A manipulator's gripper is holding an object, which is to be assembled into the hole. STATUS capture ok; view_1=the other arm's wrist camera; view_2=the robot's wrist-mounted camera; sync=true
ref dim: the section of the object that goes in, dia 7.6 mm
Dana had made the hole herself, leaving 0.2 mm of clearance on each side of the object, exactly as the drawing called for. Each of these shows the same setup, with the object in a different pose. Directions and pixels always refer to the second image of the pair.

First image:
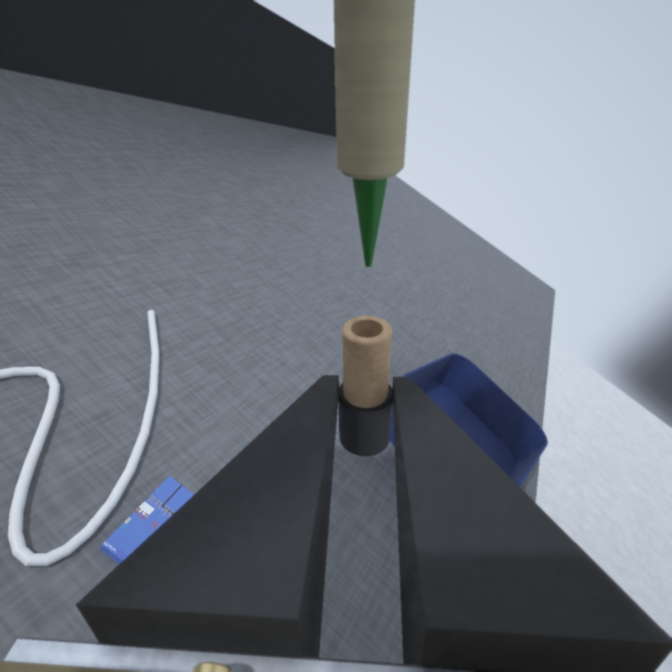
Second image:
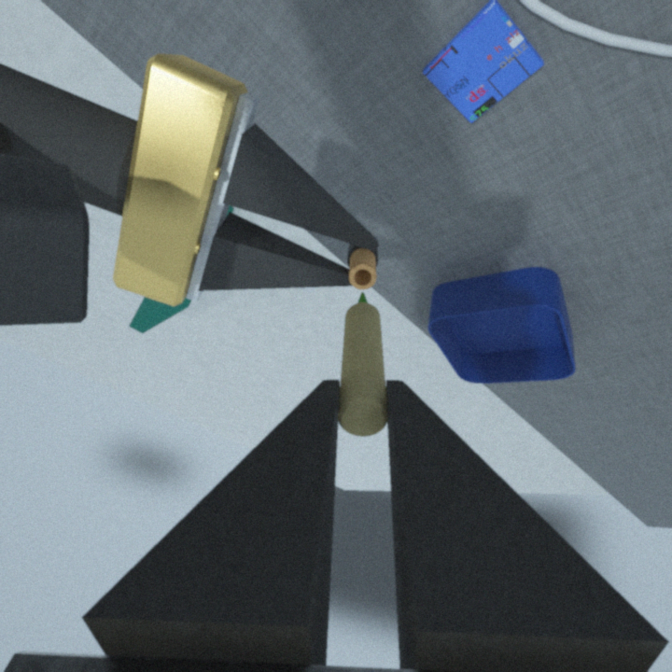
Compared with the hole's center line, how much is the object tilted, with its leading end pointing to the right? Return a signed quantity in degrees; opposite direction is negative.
0

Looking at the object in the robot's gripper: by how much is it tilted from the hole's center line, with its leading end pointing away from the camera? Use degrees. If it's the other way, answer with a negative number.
0

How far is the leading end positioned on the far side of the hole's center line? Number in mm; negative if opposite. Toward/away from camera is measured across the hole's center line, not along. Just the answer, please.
0.0
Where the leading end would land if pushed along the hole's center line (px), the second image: [362, 277]

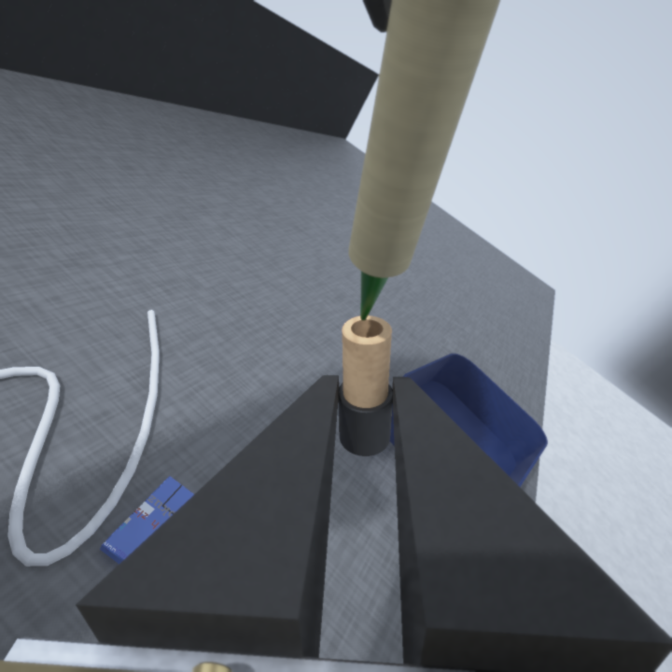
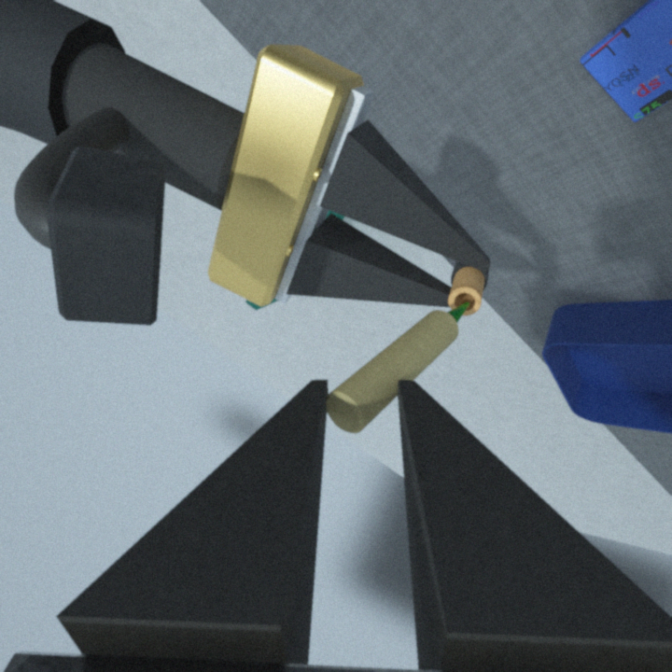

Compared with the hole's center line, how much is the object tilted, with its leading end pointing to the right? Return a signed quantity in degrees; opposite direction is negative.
20

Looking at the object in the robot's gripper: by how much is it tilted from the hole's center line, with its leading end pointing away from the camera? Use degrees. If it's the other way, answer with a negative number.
-2

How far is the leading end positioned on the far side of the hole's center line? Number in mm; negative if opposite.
-0.5
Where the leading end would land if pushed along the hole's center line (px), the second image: [467, 301]

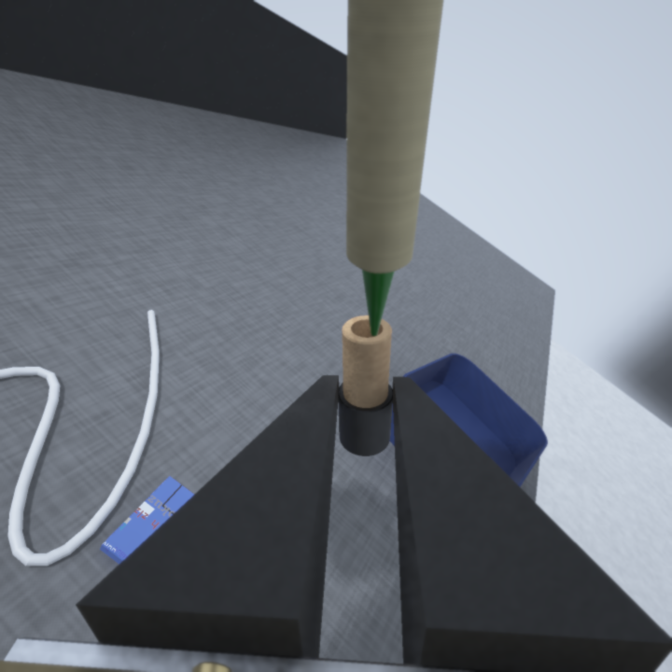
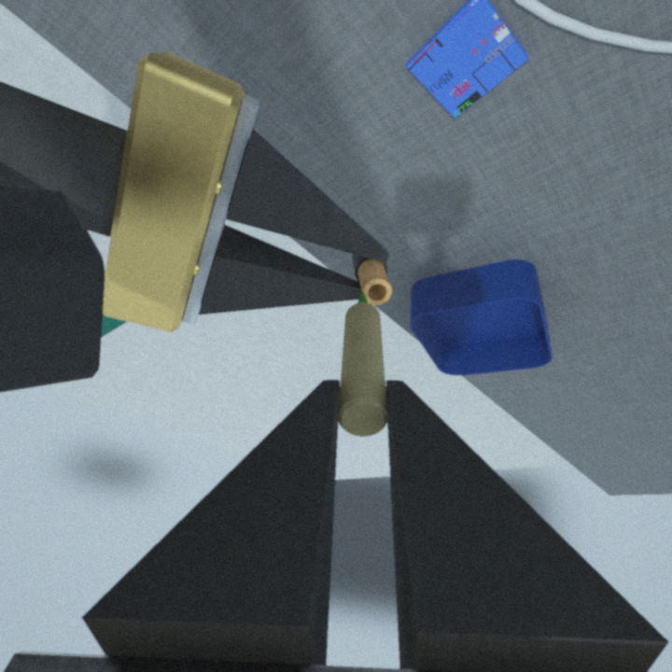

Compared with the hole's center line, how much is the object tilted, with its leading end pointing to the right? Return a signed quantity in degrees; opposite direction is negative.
5

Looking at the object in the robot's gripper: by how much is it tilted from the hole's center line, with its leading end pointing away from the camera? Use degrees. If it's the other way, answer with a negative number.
3

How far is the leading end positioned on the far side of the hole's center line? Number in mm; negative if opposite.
-2.7
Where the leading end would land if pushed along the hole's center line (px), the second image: [362, 290]
